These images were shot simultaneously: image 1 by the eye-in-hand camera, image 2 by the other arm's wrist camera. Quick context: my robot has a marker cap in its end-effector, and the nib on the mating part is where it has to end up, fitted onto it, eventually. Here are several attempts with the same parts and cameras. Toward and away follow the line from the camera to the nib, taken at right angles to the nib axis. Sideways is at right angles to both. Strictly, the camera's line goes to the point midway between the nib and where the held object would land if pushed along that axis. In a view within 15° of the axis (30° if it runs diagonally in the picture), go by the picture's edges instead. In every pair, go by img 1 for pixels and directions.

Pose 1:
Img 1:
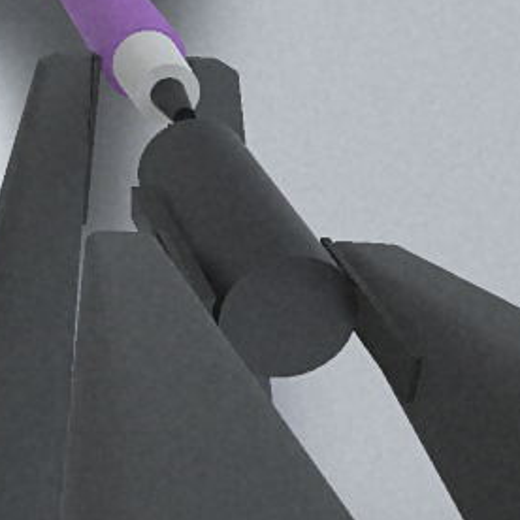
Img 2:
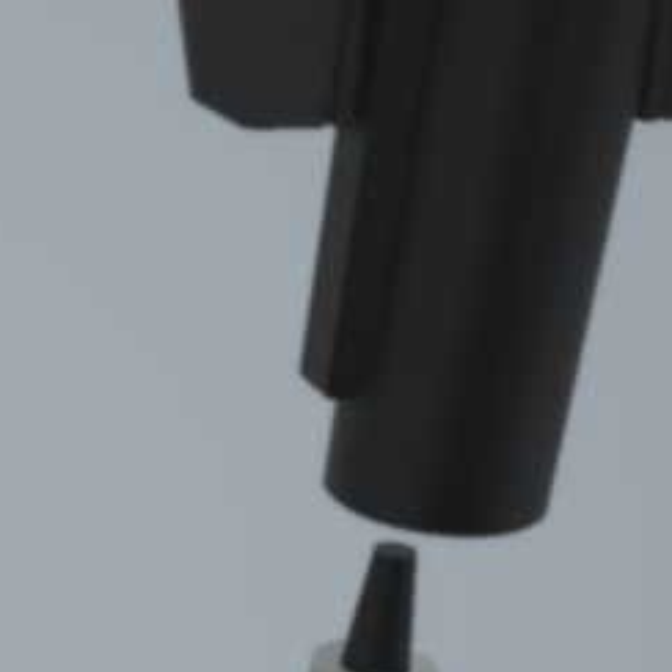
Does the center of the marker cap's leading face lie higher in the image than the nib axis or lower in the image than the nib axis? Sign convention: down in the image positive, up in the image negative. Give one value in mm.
4.2
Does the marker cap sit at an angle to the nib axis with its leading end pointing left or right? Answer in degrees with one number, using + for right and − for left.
0
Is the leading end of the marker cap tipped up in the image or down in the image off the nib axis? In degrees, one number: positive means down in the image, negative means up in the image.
0
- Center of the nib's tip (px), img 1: (184, 117)
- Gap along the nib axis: 5.2 mm

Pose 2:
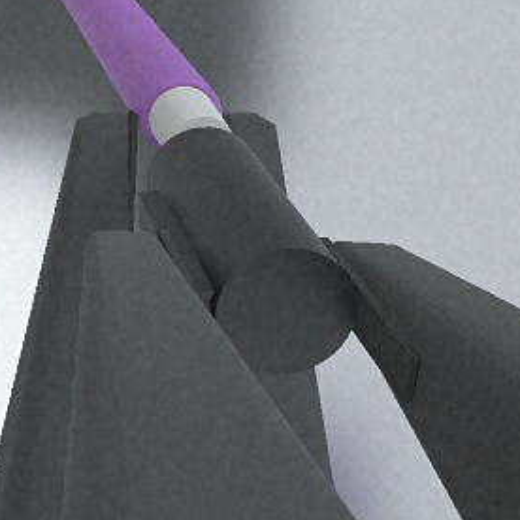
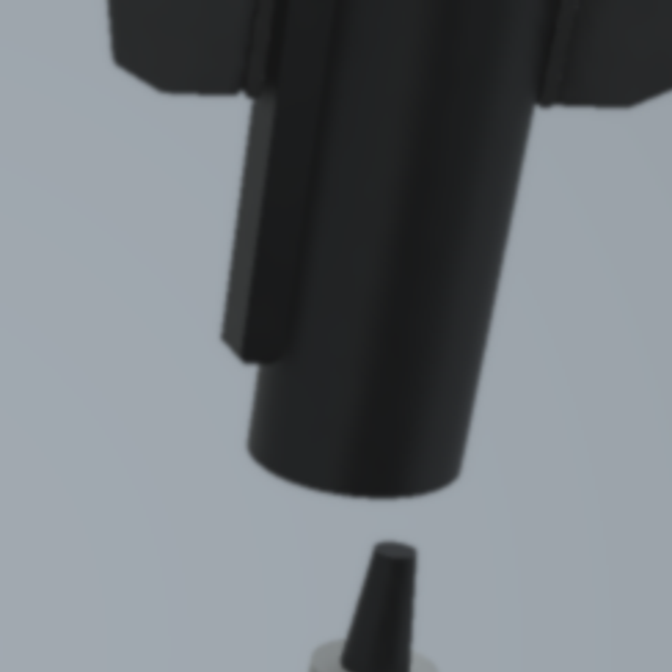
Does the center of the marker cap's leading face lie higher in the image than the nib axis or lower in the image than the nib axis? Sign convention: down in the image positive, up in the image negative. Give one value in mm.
-0.8
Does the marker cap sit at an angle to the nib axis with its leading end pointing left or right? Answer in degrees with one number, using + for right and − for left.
0
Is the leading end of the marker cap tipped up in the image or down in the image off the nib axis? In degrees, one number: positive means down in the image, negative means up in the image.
-1
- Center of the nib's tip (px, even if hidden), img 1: (218, 168)
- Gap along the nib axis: 5.6 mm

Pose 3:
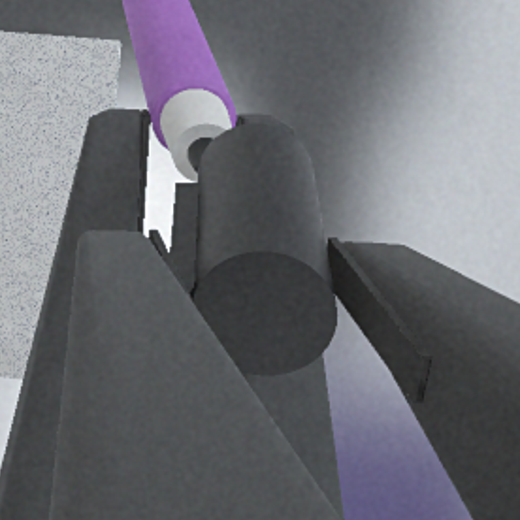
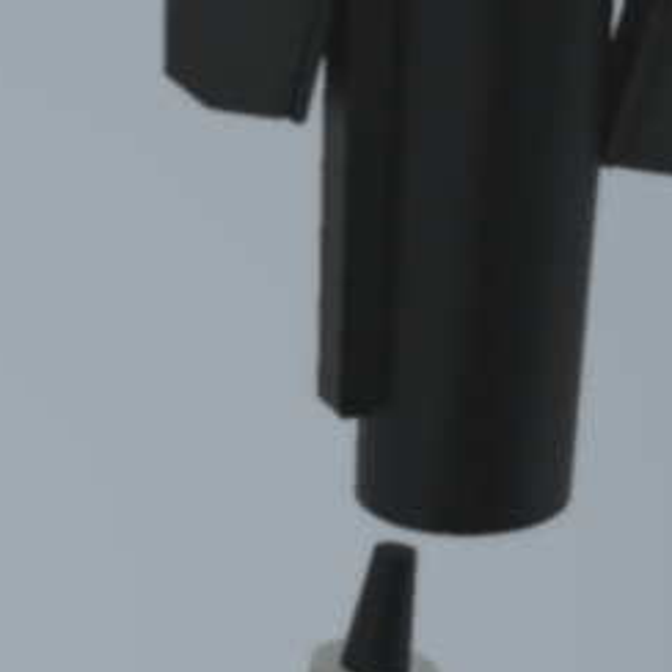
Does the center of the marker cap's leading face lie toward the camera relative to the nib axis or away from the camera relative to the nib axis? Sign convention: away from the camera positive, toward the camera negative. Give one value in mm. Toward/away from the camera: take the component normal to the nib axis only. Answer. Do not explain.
-0.1
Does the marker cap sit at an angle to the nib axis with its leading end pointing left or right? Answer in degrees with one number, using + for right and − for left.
7
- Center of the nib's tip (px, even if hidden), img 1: (213, 178)
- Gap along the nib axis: 2.9 mm

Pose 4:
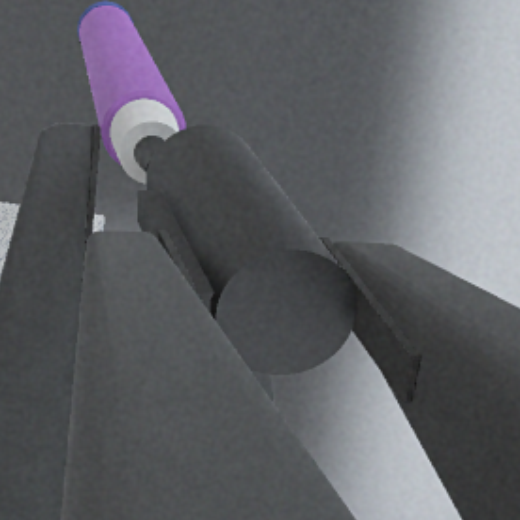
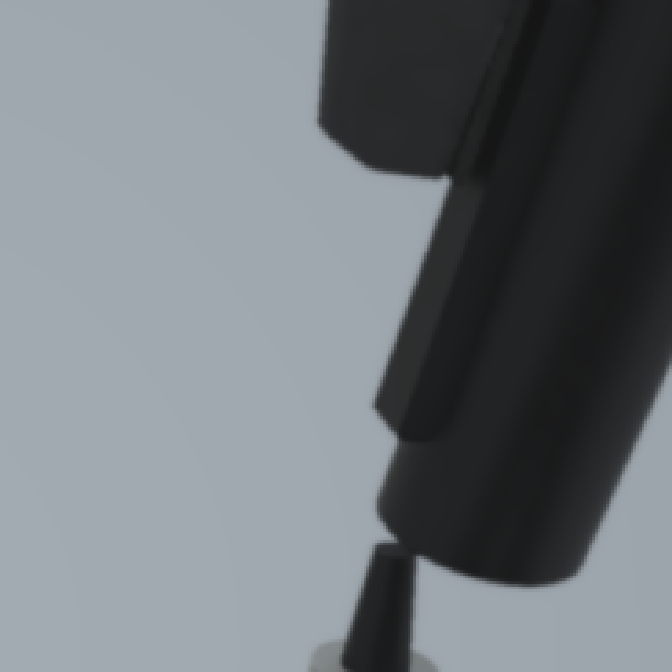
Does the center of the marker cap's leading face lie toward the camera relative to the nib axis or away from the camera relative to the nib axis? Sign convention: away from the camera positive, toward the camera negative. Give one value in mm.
2.4
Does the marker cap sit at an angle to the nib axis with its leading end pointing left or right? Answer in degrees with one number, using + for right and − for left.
-3
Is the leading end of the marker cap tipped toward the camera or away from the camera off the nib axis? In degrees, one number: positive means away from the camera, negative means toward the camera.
-10
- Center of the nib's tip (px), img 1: (157, 168)
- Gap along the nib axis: 1.2 mm

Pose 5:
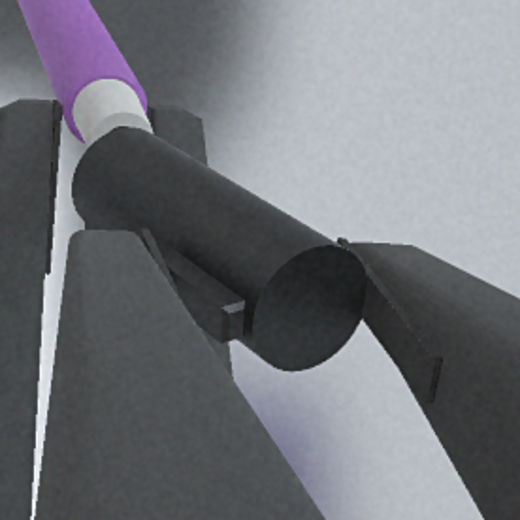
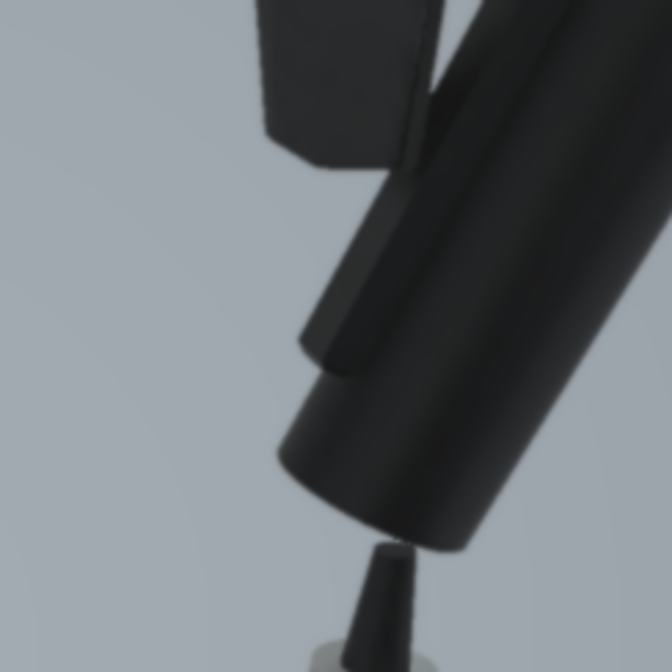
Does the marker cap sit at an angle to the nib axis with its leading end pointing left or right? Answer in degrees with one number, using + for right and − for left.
-19
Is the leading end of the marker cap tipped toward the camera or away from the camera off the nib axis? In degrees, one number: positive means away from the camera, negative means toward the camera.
-10
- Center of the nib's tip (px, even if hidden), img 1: (134, 166)
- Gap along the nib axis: 3.3 mm
